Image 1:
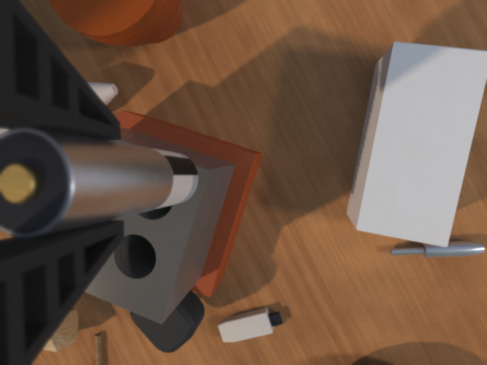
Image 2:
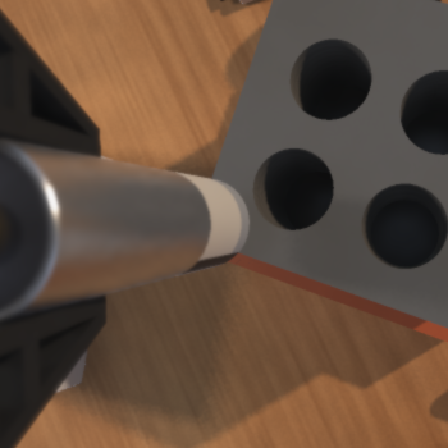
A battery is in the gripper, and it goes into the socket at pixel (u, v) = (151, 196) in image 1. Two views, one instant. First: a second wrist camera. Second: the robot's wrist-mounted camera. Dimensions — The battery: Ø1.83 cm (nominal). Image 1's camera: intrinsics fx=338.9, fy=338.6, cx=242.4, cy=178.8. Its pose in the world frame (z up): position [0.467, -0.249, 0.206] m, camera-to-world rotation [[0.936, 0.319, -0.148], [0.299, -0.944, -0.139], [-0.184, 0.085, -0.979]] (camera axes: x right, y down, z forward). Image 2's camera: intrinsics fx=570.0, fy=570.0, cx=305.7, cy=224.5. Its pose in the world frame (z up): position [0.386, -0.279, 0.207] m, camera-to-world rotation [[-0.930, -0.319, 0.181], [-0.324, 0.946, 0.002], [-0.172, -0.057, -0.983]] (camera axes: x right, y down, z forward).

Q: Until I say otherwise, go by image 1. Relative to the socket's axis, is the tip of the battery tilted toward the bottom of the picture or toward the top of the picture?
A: down
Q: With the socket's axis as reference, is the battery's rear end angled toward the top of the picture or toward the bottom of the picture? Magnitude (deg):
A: 4 deg up
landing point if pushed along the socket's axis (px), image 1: [187, 175]
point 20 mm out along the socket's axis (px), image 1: [125, 204]
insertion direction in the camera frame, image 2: [0.17, 0.06, 0.98]
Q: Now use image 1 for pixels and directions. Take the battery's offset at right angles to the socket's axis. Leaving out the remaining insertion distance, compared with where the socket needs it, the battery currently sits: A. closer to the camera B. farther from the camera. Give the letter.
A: A
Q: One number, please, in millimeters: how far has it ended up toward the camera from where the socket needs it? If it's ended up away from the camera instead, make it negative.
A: +16.9 mm
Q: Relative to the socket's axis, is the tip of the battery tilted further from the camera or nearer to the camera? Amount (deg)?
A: 1 deg further
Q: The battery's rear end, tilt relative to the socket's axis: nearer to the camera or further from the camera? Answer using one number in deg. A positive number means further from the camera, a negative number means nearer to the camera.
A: -1
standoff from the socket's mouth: 13.7 mm
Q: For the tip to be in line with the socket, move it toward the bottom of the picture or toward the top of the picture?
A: down
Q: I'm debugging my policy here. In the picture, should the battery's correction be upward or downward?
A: Downward
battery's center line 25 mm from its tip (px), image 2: [154, 224]
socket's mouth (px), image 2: [292, 189]
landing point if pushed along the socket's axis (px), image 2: [227, 226]
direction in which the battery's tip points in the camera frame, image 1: [0.18, -0.01, 0.98]
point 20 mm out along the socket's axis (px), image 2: [272, 176]
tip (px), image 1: [173, 178]
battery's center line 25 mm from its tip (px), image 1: [139, 179]
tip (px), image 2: [207, 222]
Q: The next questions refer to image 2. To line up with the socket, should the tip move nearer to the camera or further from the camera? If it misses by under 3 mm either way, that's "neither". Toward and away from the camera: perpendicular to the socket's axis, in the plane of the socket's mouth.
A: nearer
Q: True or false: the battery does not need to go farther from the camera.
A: True
